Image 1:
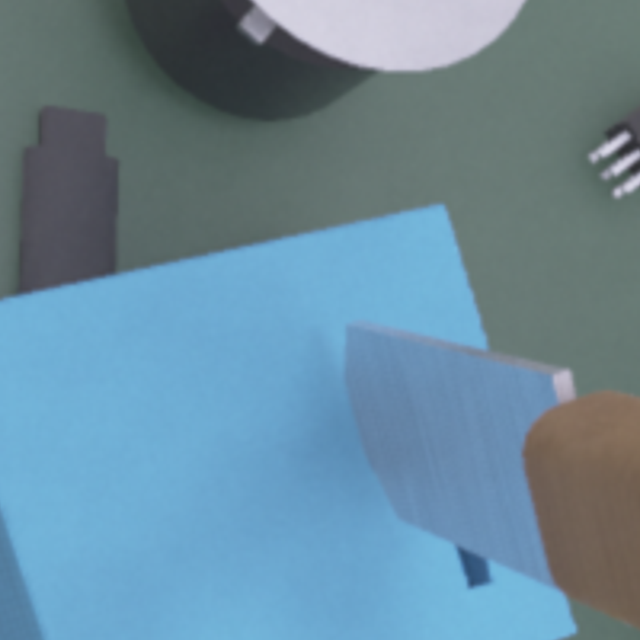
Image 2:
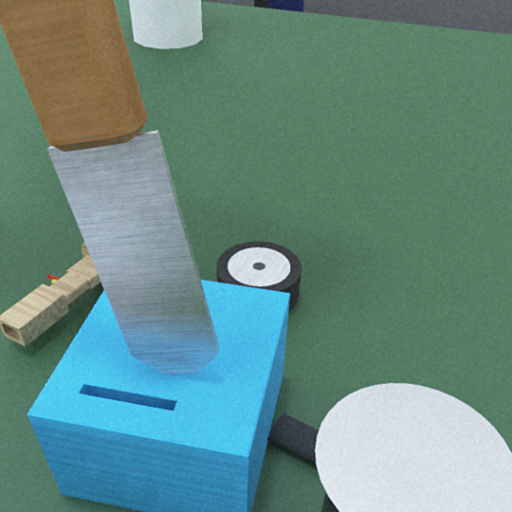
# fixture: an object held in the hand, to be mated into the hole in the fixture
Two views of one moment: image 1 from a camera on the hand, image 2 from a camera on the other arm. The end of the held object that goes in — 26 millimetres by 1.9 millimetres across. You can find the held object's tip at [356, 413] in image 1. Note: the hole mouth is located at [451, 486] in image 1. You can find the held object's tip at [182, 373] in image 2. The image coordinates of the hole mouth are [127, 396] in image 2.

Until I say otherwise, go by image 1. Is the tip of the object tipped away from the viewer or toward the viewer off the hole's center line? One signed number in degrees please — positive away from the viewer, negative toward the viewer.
6

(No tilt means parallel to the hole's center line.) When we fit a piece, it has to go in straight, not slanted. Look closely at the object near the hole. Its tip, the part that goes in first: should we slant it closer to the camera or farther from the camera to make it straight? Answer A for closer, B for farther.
A

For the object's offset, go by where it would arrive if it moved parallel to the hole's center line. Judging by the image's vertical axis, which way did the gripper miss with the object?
Up

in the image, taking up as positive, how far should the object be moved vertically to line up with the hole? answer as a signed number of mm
-12.7 mm

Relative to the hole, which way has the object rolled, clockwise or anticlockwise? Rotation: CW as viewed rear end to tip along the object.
anticlockwise

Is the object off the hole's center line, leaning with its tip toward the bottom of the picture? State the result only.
no

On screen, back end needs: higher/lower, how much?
Higher, 14°

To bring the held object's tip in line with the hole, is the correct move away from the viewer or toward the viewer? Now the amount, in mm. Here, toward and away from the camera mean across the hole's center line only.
away, 10.4 mm

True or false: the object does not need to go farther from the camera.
False
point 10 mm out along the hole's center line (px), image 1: [483, 479]
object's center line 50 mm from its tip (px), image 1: [519, 469]
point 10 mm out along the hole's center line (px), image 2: [122, 372]
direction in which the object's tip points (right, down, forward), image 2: [0.18, 0.79, 0.59]
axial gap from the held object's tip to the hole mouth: 1.7 mm
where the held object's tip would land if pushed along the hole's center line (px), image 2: [182, 377]
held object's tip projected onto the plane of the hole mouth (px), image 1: [351, 414]

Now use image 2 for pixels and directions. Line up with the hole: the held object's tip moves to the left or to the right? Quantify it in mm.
left, 16.0 mm

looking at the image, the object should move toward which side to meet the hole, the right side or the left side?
the left side
